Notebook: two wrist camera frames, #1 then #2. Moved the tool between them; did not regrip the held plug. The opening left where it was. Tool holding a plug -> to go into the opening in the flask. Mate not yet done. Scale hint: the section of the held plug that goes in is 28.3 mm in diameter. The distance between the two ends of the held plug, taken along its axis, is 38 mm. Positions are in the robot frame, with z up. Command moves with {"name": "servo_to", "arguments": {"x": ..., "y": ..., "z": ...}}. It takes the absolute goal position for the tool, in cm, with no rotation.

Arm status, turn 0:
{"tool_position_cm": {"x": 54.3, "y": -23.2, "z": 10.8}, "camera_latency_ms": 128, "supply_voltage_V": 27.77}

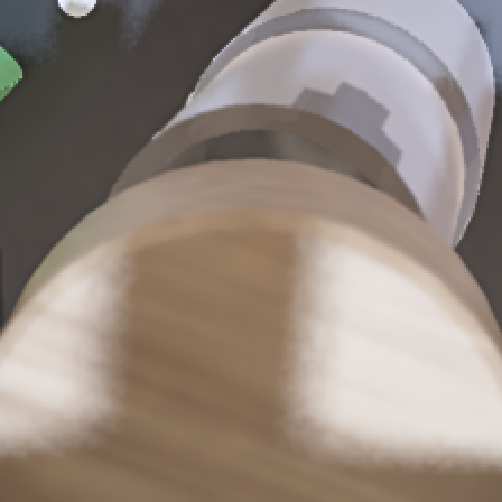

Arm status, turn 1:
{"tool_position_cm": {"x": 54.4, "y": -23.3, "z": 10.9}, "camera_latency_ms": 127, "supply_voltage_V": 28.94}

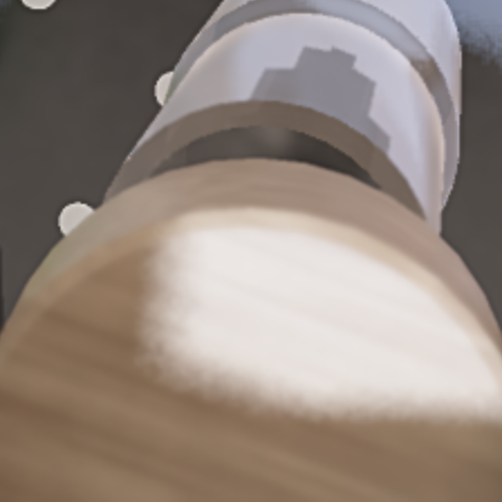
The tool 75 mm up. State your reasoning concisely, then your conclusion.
Now at {"x": 54.4, "y": -23.3, "z": 10.9}
Move by {"x": 0.0, "y": 0.0, "z": 7.5}
x: 54.4 + 0.0 = 54.4
y: -23.3 + 0.0 = -23.3
z: 10.9 + 7.5 = 18.4
Final answer: {"name": "servo_to", "arguments": {"x": 54.4, "y": -23.3, "z": 18.4}}
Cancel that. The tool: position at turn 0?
{"x": 54.3, "y": -23.2, "z": 10.8}
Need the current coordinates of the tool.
{"x": 54.4, "y": -23.3, "z": 10.9}
